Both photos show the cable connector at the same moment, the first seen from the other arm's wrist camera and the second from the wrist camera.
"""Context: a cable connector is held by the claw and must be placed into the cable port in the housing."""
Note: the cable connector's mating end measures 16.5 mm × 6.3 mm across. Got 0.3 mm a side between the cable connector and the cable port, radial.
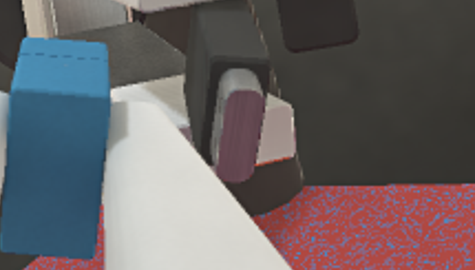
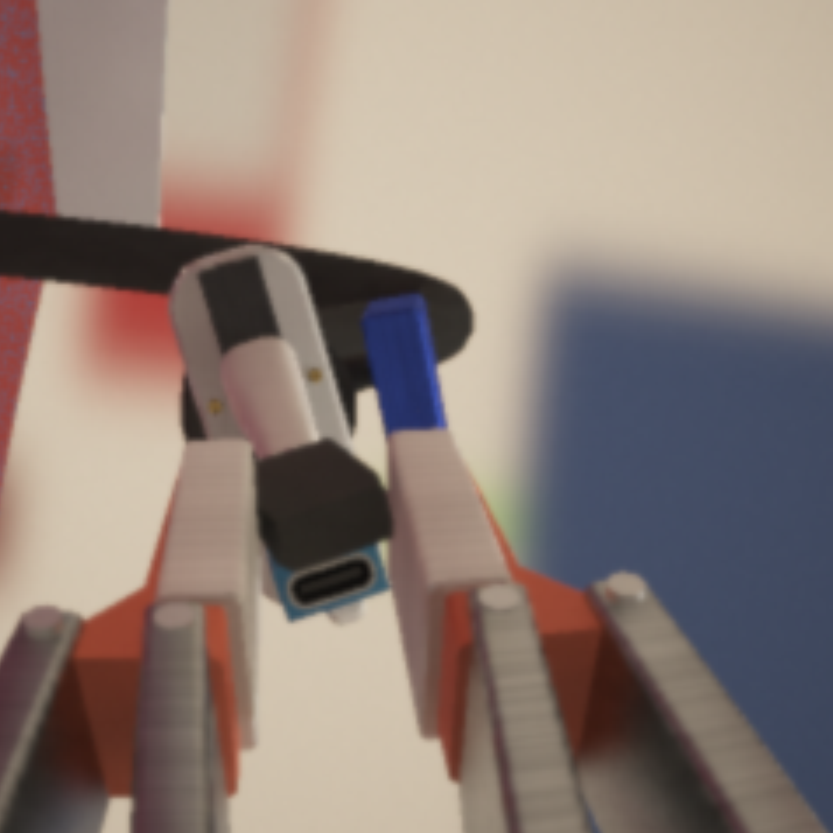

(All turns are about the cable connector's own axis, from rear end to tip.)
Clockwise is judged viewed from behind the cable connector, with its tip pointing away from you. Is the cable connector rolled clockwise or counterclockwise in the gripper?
counterclockwise

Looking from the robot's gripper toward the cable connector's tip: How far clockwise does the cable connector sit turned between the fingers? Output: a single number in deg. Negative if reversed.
-13

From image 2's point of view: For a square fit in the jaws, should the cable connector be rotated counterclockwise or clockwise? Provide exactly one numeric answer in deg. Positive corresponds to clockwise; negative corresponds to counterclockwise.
13

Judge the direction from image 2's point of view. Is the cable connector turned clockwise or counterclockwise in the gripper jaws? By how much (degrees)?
13° counterclockwise
